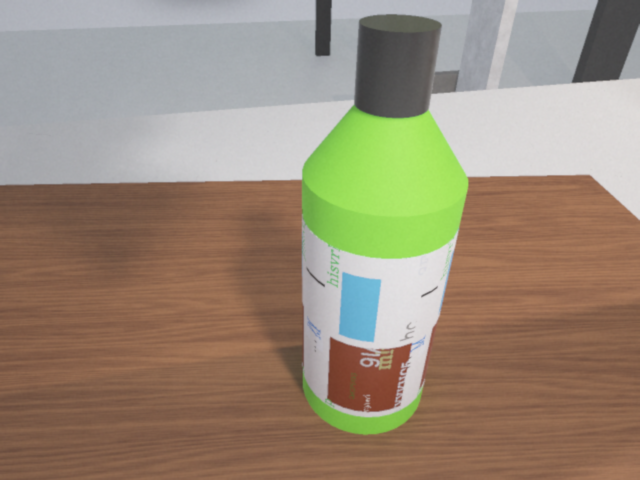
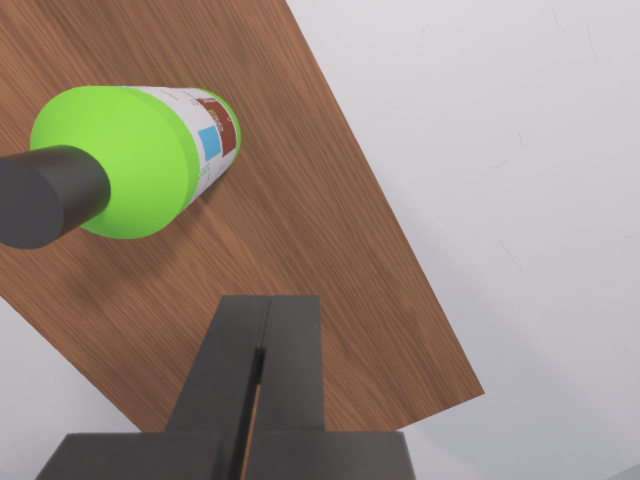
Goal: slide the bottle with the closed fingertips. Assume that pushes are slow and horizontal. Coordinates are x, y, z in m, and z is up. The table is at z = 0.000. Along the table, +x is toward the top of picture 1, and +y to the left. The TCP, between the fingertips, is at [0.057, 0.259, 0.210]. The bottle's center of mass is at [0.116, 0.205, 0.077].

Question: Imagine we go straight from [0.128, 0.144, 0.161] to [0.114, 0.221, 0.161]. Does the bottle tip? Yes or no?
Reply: Yes
